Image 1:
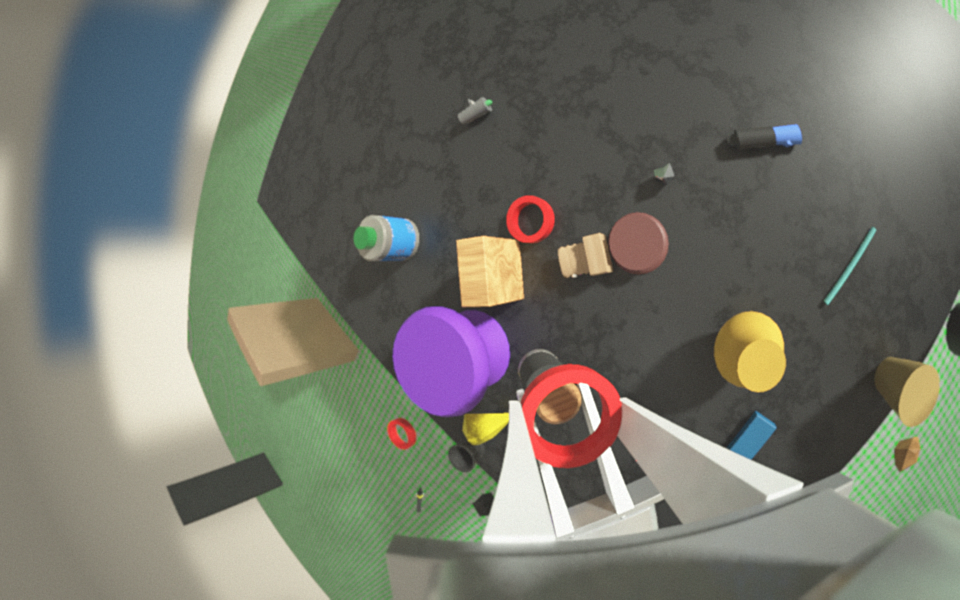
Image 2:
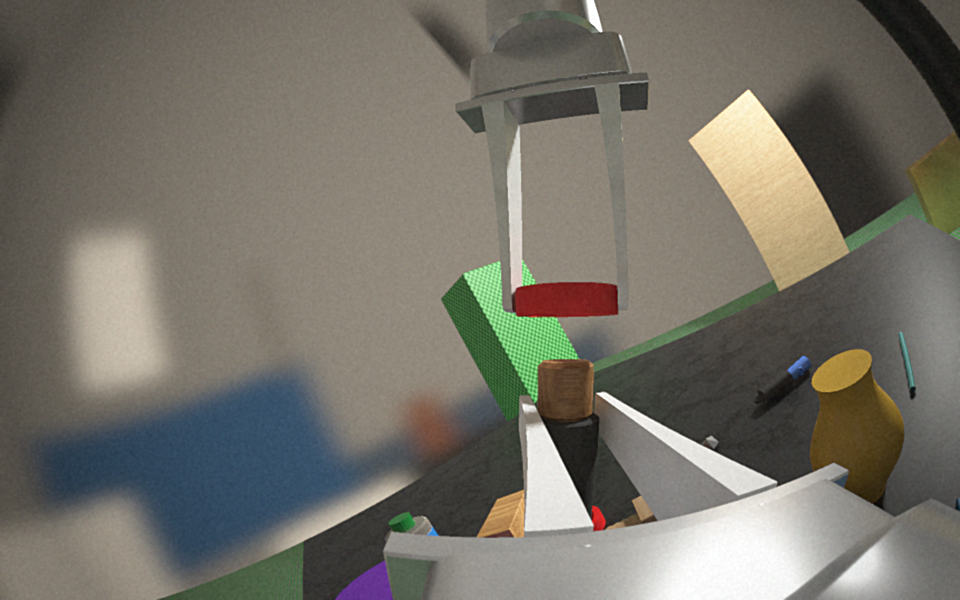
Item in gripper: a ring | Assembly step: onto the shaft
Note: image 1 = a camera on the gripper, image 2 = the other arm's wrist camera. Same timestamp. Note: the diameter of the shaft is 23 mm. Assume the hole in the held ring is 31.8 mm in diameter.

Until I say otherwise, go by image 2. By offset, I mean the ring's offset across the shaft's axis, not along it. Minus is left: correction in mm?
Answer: -0.7 mm
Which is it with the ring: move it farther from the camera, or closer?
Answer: Move it closer to the camera, 1.1 mm.
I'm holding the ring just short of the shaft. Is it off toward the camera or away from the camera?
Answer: It's off away from the camera.
